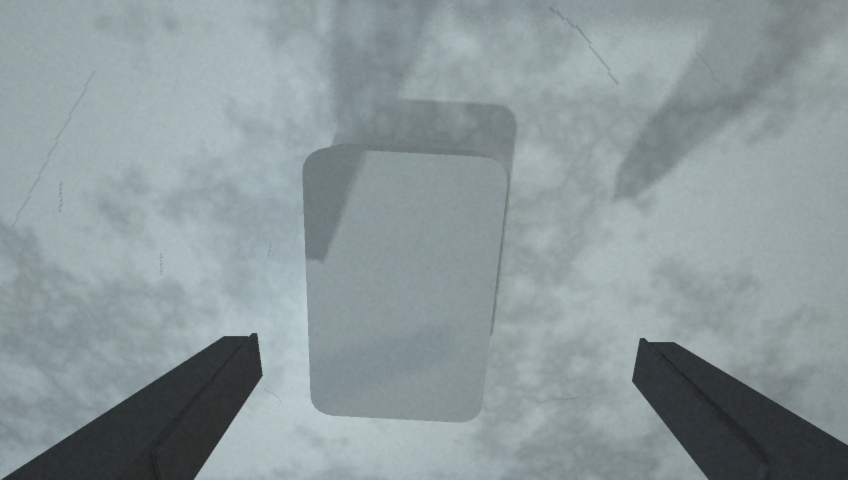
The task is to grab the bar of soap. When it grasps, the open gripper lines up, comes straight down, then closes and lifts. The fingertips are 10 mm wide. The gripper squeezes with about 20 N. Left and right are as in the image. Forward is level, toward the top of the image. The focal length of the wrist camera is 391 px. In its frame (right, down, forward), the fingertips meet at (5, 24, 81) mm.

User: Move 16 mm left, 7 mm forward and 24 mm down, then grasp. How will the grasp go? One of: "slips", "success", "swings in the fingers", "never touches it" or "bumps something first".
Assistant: never touches it
